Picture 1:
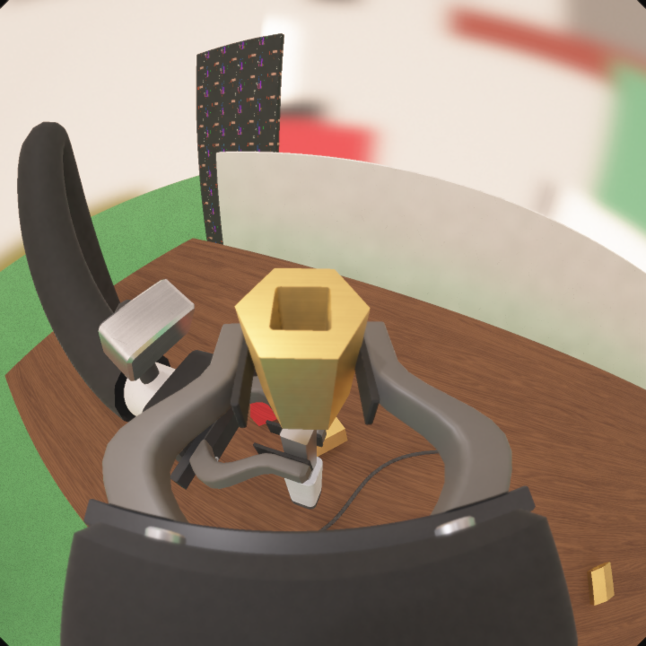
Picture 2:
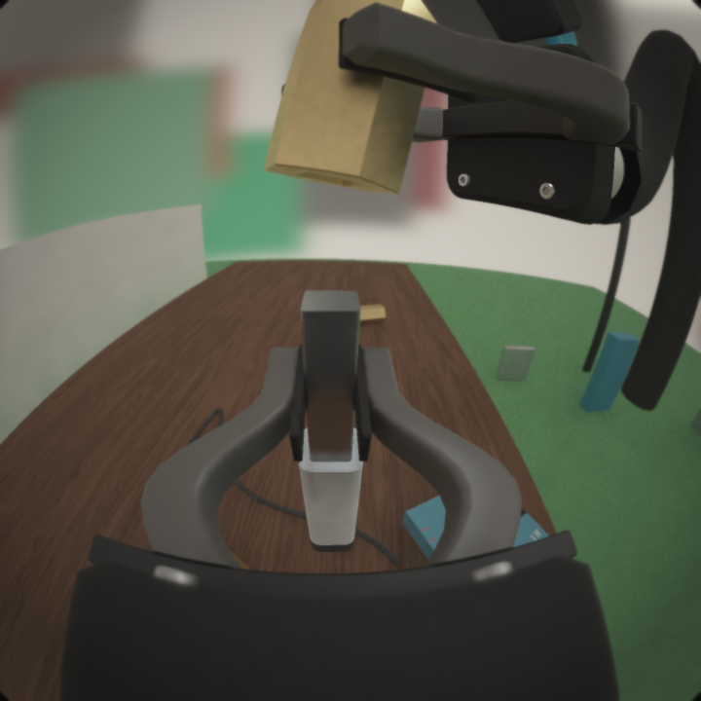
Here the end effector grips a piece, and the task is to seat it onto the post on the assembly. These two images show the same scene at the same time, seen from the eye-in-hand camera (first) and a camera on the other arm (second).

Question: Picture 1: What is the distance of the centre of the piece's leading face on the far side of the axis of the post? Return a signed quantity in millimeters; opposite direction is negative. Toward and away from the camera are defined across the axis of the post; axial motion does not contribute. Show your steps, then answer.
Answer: Picture 1: leading end at (306, 394), post at (298, 428)
Picture 2: leading end at (329, 179), post at (330, 299)
Let g be the gap along the axis, d the offset away from picture 1's camera, and s the offset to the right in picture 1
s ≈ 4.1 mm
In picture 1 it looks 11.9 mm out along the axis: 0.48 g + 0.88 d - 0.03 s = 11.9
In picture 2 it looks 26.5 mm out along the axis: 0.93 g - 0.16 d + 0.32 s = 26.5
Solving: g = 26.9 mm, d = -1.0 mm
Answer: -1.0

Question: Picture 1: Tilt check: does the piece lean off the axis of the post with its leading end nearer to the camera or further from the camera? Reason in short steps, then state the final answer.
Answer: Leading end at (306, 394)
30 mm back along its center line: (303, 347)
If it were straight, that would be at (303, 331)
The difference has a component of 14.6 px nearer to the camera
At about 2.51 px/mm, that's 14.6 / 2.51 = 5.8 mm
Its back end leans asin(5.8 / 30) = 11° that way, so its leading end points further from the camera
Answer: Further

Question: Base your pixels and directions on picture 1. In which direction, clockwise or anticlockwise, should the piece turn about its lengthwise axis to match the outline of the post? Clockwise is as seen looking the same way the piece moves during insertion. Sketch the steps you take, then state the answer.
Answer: Across its leading end, its midline runs from (266, 393) to (346, 394)
Matched to the post, that would run from (270, 381) to (344, 407)
So it's rolled about 20° anticlockwise
Answer: Clockwise

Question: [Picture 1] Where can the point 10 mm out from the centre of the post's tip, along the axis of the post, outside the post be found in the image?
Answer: (297, 417)

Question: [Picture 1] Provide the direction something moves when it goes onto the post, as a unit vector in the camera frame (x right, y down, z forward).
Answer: [-0.02, 0.77, 0.64]

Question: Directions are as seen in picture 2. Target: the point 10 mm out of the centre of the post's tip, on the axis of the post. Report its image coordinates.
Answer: (331, 256)

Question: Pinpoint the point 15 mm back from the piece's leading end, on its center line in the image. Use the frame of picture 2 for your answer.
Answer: (344, 117)

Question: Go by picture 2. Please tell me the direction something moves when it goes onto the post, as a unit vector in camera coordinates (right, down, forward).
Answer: [-0.04, 0.86, 0.51]

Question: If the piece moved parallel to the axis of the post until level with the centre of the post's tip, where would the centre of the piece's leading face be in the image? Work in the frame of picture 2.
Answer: (327, 293)

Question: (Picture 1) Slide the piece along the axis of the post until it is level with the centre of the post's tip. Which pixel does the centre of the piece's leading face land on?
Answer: (308, 430)

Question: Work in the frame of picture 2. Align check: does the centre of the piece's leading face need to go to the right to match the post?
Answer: Yes

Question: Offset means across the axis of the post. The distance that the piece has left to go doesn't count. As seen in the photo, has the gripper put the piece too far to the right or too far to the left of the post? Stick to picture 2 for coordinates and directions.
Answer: It has put it too far to the left.

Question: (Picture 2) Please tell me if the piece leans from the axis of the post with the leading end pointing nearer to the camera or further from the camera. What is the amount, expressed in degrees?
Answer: 4° nearer
